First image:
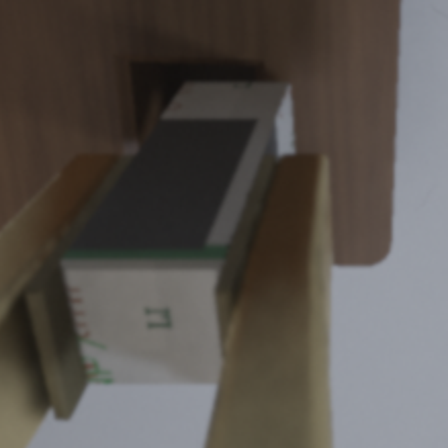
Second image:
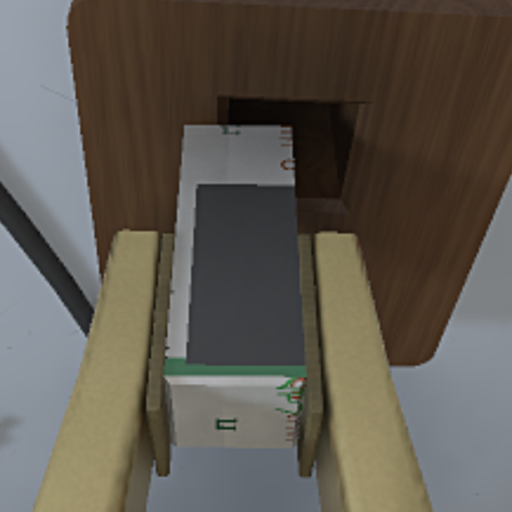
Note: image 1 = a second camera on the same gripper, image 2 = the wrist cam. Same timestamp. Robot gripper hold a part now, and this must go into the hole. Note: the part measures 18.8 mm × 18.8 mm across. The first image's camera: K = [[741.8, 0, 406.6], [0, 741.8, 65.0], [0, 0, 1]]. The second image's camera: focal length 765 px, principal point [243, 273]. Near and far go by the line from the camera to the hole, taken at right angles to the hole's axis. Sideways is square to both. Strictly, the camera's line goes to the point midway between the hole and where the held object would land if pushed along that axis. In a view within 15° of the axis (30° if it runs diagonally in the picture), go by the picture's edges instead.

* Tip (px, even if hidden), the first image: [243, 126]
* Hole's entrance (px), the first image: [193, 124]
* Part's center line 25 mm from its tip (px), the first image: [209, 199]
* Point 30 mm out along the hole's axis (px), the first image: [139, 213]
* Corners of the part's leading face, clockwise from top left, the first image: [192, 84], [286, 84], [291, 167], [202, 167]
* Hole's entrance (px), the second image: [288, 159]
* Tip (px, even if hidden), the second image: [237, 163]
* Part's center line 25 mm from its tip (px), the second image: [236, 264]
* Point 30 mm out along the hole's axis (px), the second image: [296, 281]
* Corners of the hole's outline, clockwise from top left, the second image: [228, 105], [361, 110], [341, 206], [223, 201]
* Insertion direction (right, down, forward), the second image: [0.00, -0.76, 0.65]
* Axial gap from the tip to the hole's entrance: 1.1 mm
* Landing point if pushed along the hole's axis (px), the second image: [237, 159]
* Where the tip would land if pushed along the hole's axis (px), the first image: [244, 124]

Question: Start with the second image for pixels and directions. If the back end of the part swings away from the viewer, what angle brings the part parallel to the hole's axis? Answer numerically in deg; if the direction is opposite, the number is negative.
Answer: 0

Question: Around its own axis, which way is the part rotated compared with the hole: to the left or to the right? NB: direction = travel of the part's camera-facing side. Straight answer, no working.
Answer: Left

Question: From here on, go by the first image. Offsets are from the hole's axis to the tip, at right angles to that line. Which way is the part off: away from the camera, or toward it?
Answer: toward
